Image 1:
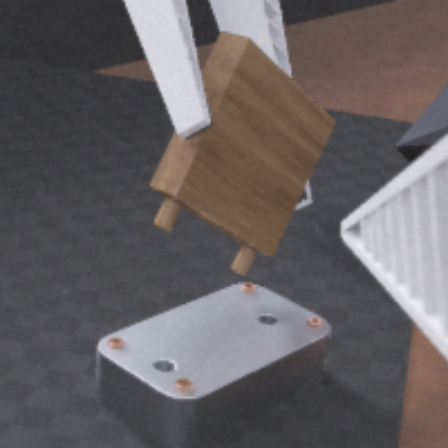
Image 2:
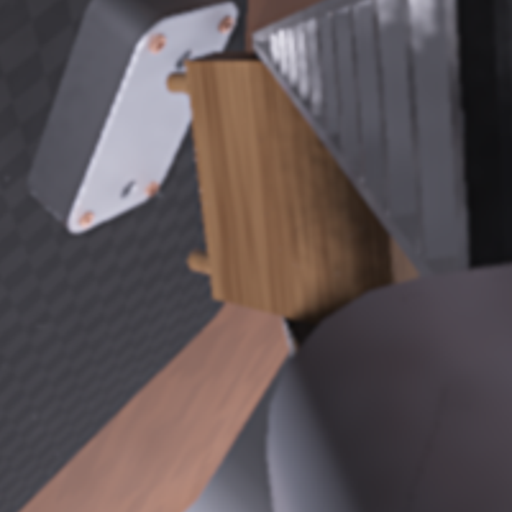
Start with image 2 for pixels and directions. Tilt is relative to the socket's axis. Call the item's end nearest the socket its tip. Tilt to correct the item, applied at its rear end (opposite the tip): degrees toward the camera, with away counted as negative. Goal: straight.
-25°
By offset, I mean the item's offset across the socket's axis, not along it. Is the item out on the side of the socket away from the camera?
No
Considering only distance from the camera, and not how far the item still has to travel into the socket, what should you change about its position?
Move it farther from the camera
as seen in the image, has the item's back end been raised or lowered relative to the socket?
it's been raised.
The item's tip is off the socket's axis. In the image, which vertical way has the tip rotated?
Down
